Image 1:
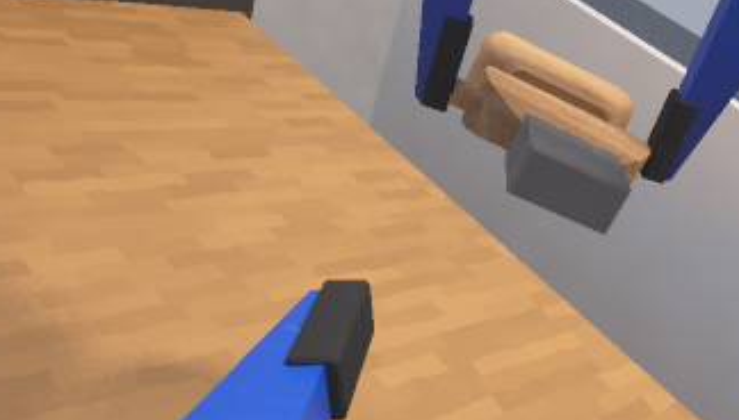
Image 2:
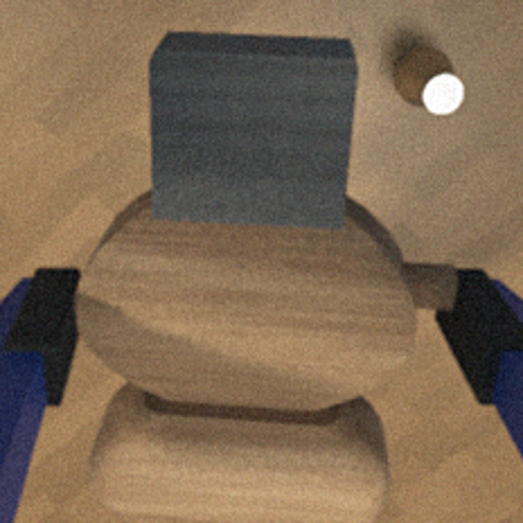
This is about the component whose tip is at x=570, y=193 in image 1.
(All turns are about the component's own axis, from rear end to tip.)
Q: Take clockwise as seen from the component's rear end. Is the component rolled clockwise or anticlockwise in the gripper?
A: Anticlockwise
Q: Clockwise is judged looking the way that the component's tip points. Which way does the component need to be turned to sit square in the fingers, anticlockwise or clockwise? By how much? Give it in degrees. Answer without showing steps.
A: Clockwise, 7 degrees
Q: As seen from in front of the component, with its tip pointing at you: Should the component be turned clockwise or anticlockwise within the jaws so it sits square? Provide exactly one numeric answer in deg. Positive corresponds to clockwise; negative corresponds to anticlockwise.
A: -7
